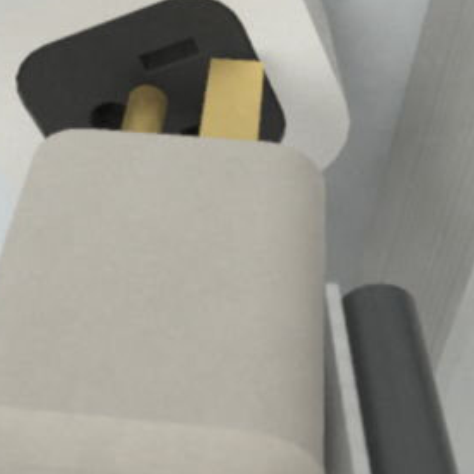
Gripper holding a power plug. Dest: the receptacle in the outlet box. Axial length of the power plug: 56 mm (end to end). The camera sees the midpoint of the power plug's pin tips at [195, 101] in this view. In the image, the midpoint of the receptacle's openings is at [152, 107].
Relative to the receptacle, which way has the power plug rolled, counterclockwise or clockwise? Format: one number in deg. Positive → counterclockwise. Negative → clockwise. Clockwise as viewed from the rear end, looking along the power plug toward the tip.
-23.3
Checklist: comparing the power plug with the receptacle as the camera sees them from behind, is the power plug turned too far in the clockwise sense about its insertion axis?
Yes
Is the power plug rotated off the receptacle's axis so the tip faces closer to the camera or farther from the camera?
Closer
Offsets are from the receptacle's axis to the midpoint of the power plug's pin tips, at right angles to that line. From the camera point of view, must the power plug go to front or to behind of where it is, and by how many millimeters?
To behind, 2.8 mm
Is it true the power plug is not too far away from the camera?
Yes
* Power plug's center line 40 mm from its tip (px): [151, 368]
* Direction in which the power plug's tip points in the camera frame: [0.11, -0.63, 0.77]
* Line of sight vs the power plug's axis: 39.9°
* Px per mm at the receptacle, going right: 7.8
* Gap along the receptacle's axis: 2.3 mm
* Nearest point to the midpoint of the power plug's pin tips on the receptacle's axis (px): [152, 118]
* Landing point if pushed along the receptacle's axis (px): [195, 90]
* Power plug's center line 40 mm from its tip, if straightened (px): [198, 354]
